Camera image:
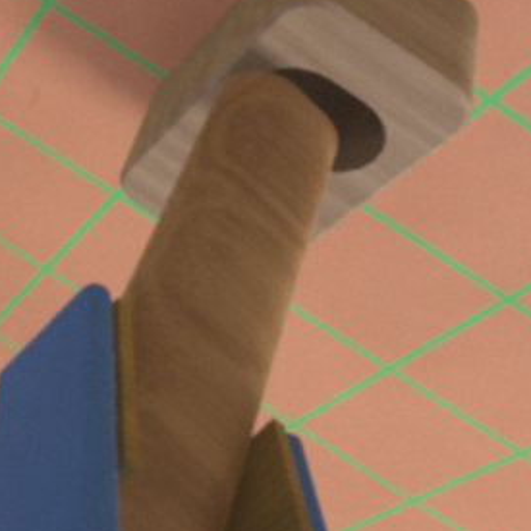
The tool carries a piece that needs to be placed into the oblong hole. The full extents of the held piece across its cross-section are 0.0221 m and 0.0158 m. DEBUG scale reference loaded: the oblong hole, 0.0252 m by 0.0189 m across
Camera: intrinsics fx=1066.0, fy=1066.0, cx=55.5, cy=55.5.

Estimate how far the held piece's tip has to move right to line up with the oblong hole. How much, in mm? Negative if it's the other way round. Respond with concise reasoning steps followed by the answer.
Tip at (275, 123), oblong hole at (313, 121)
Gap along the axis ≈ 4.4 mm
Pushed straight in, it lands at (280, 106)
Its miss has a component of 35.4 px left
Scale that way ≈ 6.04 px/mm
Offset = 35.4 / 6.04 = 5.9 mm
Answer: +5.9
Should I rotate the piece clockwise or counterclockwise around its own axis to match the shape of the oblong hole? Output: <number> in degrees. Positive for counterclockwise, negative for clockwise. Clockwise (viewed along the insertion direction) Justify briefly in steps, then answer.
Across its tip, its midline runs from (229, 79) to (321, 166)
Matched to the oblong hole, that would run from (223, 84) to (327, 162)
So it's rolled about 8° clockwise
Answer: +8
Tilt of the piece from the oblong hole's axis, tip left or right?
Right
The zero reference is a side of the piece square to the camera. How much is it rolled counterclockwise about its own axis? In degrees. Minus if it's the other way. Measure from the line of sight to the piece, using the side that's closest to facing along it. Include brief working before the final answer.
Across its tip, its midline runs from (229, 79) to (321, 166)
Square to the camera, that would run from (214, 100) to (339, 147)
So it's rolled about 28° clockwise
Answer: -28
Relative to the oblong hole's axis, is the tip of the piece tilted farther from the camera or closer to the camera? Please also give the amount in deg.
5° farther
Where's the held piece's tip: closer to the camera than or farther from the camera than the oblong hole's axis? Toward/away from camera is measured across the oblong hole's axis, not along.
Closer
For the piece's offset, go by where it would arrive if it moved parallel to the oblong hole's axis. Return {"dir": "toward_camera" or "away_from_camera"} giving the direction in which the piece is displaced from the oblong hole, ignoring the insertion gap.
{"dir": "toward_camera"}
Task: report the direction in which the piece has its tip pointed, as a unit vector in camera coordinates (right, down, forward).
[0.38, -0.52, 0.77]
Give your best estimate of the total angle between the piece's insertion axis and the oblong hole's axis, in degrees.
6
